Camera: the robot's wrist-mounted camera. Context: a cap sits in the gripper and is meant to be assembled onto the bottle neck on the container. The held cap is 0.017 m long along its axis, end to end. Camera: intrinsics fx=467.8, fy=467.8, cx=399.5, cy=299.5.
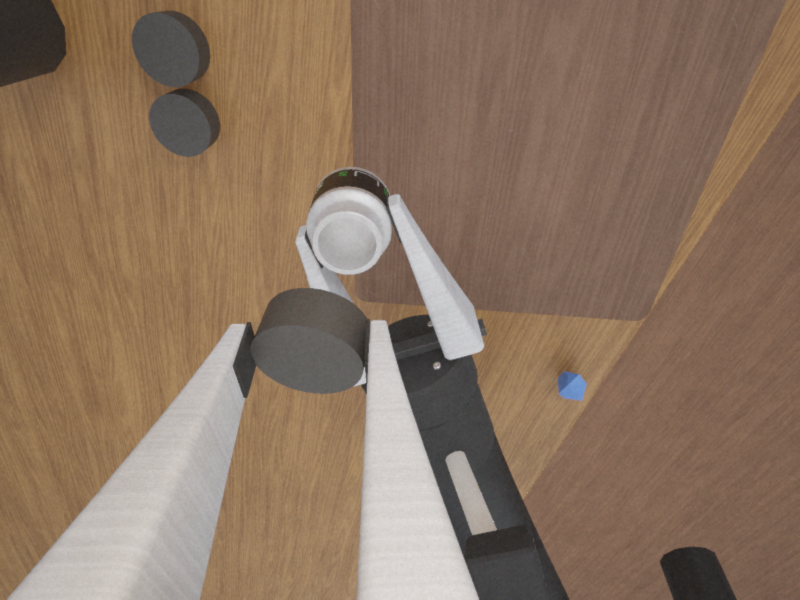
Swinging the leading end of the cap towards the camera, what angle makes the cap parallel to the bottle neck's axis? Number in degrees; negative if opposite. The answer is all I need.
-13
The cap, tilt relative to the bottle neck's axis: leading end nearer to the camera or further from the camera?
nearer
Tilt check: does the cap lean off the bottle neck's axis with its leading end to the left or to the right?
right
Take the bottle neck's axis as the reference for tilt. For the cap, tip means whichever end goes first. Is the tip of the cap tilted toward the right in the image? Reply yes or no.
yes
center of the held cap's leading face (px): (318, 324)
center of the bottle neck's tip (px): (347, 245)
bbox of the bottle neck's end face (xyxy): [312, 213, 381, 274]
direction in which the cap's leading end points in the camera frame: [0.11, -0.72, 0.68]
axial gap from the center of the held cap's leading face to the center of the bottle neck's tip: 64.6 mm
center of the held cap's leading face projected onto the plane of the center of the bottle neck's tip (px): (334, 242)
